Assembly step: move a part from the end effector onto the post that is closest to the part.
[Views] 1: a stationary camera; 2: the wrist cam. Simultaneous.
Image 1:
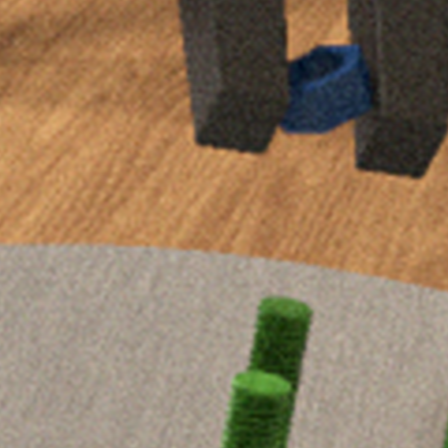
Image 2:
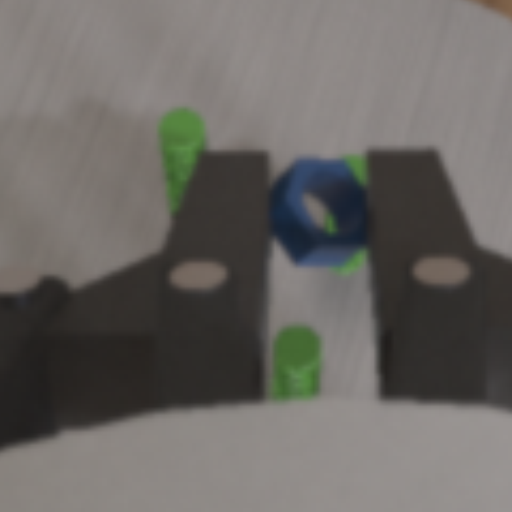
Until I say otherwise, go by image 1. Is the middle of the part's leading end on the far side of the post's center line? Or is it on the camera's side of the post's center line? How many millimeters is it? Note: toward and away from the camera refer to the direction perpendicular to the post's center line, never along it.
camera's side, 4.0 mm

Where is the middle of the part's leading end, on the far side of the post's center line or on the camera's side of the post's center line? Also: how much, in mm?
camera's side, 4.0 mm

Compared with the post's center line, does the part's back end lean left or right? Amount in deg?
left, 28°

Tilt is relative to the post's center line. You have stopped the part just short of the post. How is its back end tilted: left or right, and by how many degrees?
Left, 28°

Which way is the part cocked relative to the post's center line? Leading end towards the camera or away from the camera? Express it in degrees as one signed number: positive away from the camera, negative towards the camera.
11

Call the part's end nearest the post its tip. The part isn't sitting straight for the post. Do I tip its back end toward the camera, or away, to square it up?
Away
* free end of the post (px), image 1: [286, 305]
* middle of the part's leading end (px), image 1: [329, 111]
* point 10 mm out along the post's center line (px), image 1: [303, 216]
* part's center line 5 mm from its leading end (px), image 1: [314, 69]
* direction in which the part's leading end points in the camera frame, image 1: [0.31, 0.90, 0.30]
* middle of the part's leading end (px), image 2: [305, 224]
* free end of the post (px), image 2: [297, 346]
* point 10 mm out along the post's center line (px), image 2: [299, 312]
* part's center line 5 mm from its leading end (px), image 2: [332, 202]
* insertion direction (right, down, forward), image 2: [-0.03, 0.40, 0.92]
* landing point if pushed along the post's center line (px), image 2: [300, 313]
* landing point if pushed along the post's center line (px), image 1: [290, 319]

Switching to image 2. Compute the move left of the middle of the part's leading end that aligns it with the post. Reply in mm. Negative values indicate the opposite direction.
0.1
